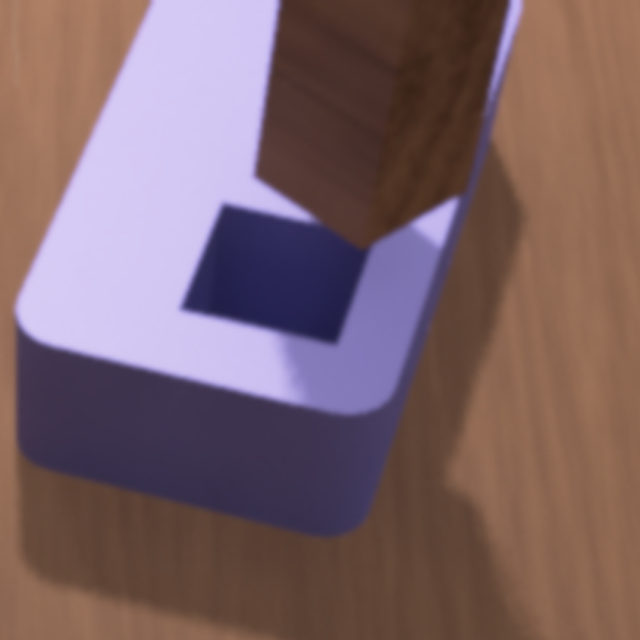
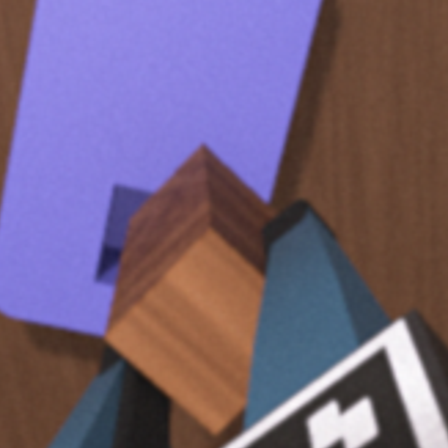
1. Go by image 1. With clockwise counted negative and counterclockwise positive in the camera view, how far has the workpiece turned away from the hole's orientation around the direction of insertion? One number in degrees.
-30.9°
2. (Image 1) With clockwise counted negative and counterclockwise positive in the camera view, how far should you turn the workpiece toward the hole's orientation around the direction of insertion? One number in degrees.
+30.9°
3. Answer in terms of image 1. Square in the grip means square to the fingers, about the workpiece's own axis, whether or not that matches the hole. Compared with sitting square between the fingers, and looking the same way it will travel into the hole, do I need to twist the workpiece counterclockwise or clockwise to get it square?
clockwise
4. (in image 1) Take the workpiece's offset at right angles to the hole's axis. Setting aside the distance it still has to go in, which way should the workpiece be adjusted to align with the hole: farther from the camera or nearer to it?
Nearer
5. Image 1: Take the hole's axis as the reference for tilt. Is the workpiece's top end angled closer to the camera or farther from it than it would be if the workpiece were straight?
It's angled farther from the camera.
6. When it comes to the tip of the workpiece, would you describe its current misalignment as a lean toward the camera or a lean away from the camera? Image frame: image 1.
Toward
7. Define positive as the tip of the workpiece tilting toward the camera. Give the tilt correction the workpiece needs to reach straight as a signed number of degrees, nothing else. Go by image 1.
-6.7
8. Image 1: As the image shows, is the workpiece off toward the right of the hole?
Yes
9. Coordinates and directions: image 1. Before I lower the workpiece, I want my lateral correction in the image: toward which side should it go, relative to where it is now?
The left.
